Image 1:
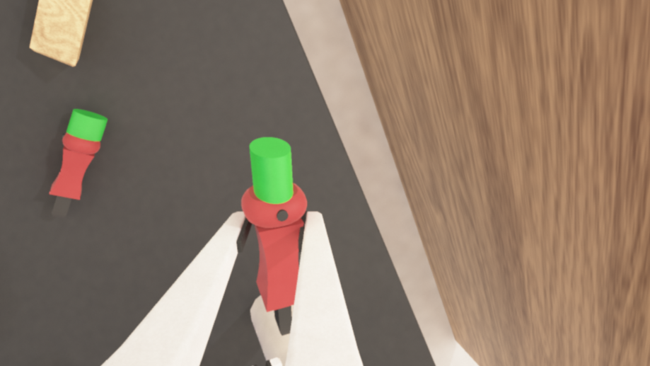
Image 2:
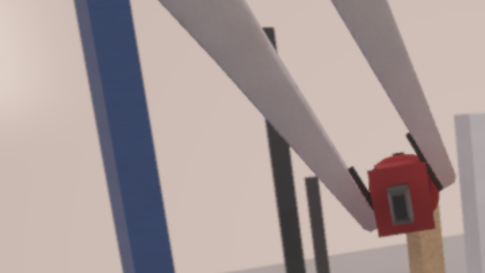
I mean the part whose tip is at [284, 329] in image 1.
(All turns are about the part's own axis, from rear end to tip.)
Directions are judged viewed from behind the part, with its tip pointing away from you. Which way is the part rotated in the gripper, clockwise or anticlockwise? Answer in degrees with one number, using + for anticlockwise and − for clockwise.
21.9
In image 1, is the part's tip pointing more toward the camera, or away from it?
away
